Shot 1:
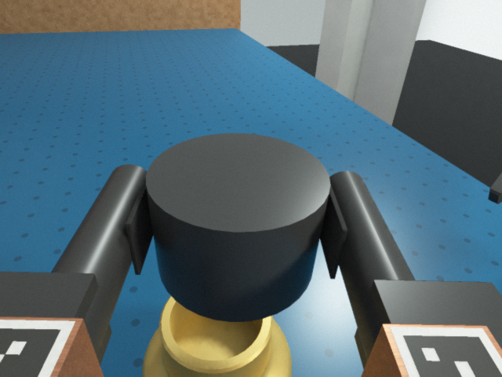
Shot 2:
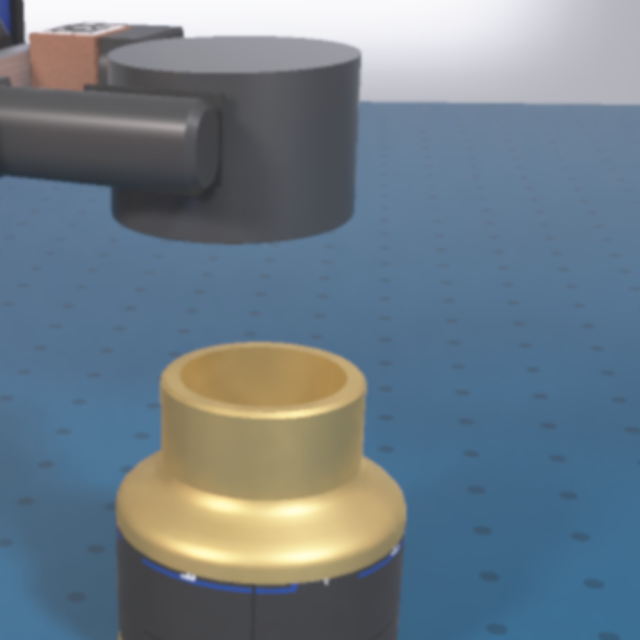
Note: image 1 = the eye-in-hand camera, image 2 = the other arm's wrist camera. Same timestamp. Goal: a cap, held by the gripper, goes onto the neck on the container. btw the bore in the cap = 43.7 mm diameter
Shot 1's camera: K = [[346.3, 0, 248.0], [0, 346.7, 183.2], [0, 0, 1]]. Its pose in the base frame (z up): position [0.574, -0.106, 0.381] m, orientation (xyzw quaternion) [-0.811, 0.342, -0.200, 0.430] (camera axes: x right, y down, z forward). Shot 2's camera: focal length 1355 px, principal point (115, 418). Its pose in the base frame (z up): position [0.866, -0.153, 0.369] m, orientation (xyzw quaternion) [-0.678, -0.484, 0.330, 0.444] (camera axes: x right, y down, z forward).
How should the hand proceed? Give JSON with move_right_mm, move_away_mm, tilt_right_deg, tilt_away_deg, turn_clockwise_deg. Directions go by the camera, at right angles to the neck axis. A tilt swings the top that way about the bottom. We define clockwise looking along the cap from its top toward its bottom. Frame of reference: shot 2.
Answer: {"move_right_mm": 6.8, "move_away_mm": 4.8, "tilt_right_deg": 0, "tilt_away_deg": 0, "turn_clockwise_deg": 0}
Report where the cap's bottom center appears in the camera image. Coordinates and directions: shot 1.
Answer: (236, 255)
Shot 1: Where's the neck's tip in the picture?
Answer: (216, 315)
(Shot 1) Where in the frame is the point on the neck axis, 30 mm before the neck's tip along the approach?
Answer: (215, 257)
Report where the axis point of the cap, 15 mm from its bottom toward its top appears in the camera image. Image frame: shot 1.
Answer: (237, 216)
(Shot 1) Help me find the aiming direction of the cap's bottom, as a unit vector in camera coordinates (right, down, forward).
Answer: [-0.04, 0.83, 0.55]
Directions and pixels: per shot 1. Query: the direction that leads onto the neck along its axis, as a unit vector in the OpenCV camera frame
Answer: [-0.03, 0.83, 0.55]
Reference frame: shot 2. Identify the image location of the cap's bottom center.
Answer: (231, 211)
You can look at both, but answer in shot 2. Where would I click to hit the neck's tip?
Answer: (262, 375)
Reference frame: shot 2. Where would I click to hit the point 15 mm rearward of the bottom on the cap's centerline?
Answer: (232, 133)
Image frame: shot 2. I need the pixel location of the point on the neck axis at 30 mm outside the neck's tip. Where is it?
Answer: (266, 233)
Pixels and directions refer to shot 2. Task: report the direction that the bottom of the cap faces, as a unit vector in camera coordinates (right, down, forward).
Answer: [0.02, 0.92, 0.39]
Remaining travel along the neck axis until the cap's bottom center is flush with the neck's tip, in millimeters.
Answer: 35.6 mm
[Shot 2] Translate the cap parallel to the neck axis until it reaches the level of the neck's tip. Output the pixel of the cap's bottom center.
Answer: (229, 383)
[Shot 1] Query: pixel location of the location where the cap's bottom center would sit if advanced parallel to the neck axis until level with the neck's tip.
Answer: (235, 326)
